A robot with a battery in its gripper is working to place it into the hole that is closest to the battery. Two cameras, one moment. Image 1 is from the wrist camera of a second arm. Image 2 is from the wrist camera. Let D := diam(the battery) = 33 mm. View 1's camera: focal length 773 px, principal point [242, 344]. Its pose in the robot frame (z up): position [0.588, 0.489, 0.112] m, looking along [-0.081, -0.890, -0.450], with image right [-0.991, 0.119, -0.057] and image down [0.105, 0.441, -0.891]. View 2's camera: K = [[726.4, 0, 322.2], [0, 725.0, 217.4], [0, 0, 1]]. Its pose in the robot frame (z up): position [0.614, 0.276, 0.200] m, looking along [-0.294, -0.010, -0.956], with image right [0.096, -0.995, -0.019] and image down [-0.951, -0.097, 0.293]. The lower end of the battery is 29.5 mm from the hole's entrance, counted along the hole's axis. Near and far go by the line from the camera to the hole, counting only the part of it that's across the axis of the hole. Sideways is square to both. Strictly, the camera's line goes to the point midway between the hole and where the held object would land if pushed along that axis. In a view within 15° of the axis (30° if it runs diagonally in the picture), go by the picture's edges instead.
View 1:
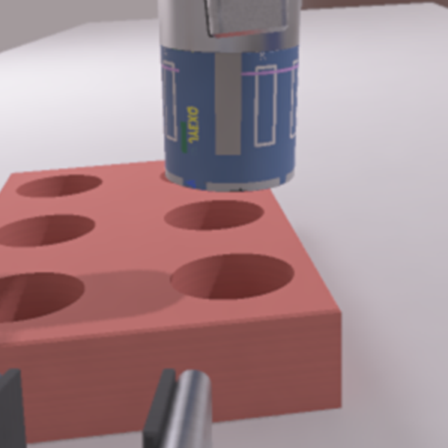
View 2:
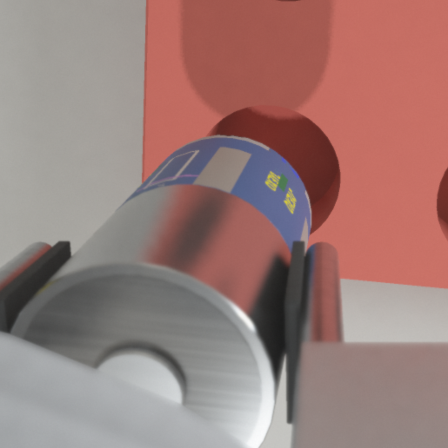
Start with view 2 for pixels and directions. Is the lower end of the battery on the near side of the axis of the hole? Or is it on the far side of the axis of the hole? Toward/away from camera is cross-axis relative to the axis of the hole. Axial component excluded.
Far side

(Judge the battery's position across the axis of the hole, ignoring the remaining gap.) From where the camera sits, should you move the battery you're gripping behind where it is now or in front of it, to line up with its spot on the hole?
In front

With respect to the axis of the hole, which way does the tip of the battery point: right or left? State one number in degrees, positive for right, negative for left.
1

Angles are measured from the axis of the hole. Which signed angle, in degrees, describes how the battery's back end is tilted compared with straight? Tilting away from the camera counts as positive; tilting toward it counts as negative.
+4°

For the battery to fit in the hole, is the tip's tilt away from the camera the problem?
No
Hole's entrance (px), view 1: [232, 275]
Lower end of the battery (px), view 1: [230, 174]
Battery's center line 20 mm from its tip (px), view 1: [229, 93]
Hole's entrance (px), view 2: [267, 178]
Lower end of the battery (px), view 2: [229, 215]
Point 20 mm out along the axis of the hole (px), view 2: [258, 201]
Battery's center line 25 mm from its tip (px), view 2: [202, 266]
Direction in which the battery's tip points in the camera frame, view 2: [0.06, -0.35, 0.94]
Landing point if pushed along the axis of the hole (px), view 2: [246, 179]
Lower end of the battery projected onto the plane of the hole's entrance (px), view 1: [237, 281]

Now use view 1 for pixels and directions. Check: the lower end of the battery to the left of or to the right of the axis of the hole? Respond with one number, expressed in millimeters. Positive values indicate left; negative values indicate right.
-1

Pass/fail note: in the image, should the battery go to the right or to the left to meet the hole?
To the left
